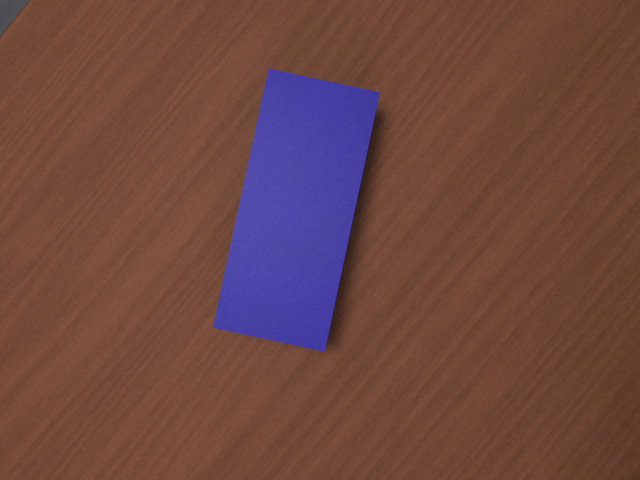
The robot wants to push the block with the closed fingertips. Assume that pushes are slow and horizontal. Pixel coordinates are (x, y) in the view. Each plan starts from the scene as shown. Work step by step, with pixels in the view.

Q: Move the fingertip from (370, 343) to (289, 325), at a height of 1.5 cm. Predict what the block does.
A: Center of mass: (297, 212)
Looking along the push, its line passes 4.6 cm left of the center of mass.
Pushing on the left turns it clockwise.
Answer: It slides, and turns clockwise by about 20° (seen from above).

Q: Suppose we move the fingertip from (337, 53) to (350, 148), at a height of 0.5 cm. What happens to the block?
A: Center of mass: (297, 212)
Looking along the push, its line passes 2.6 cm left of the center of mass.
Pushing on the left turns it clockwise.
Answer: It slides, and turns clockwise by about 10° (seen from above).

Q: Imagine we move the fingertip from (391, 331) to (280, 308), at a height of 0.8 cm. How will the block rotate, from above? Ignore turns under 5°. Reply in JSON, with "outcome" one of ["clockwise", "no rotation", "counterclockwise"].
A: Center of mass: (297, 212)
Looking along the push, its line passes 4.1 cm left of the center of mass.
Pushing on the left turns it clockwise.
Answer: {"outcome": "clockwise"}

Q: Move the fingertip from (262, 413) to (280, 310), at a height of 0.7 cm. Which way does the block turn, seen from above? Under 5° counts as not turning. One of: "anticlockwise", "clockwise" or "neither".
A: Center of mass: (297, 212)
Looking along the push, its line passes 0.1 cm left of the center of mass.
That leaves almost no lever to turn it.
Answer: neither

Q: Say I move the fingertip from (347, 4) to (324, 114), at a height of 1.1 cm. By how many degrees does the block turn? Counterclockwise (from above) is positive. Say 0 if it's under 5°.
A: Center of mass: (297, 212)
Looking along the push, its line passes 0.2 cm left of the center of mass.
That leaves almost no lever to turn it.
Answer: 0
